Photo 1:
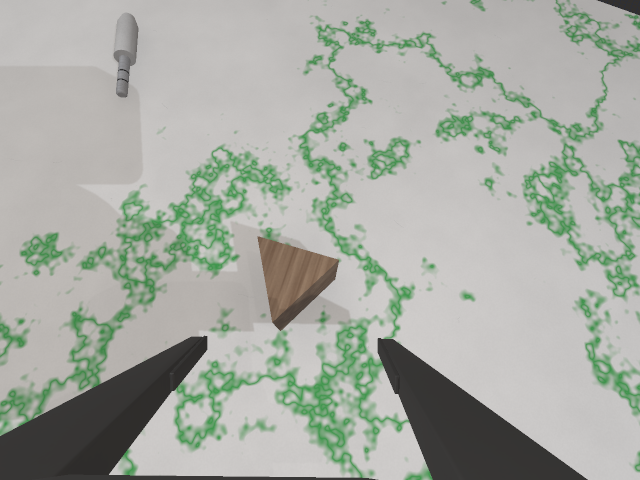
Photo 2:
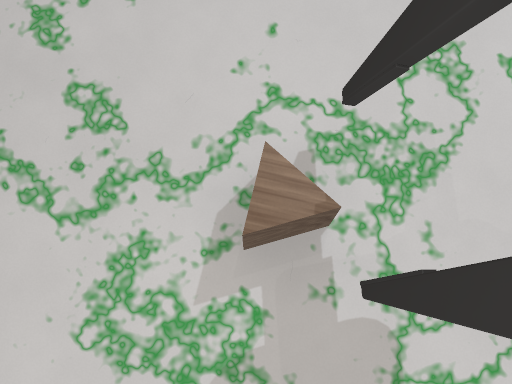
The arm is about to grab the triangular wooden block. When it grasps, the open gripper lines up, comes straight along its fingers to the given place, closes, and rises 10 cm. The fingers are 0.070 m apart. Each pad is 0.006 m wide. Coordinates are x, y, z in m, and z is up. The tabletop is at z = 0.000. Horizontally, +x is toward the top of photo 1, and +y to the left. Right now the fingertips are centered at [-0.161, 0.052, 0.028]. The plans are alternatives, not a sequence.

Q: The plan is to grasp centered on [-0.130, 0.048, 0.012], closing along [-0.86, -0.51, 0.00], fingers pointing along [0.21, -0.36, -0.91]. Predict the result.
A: It's held firmly, and lifts cleanly.

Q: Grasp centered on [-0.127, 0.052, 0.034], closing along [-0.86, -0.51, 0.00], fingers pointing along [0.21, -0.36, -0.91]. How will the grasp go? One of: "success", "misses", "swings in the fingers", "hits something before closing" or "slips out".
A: slips out

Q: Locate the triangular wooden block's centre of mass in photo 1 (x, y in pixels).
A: [292, 281]

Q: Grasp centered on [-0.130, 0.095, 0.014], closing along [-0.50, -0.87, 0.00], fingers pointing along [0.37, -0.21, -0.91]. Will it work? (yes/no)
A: no

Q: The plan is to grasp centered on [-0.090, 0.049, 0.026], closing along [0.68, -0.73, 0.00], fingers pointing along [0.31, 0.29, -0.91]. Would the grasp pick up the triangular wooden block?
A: No

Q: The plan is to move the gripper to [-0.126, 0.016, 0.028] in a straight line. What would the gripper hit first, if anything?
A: The triangular wooden block

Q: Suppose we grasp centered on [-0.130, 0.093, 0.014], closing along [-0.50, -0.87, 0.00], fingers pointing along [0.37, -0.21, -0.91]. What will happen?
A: A finger hits the triangular wooden block on the way in.

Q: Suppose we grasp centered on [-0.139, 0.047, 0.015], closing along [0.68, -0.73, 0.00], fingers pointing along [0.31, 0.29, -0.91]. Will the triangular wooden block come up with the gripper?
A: Yes

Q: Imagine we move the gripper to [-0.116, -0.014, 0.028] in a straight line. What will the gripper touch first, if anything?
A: The triangular wooden block

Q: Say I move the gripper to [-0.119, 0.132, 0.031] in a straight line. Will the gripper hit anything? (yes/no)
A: yes
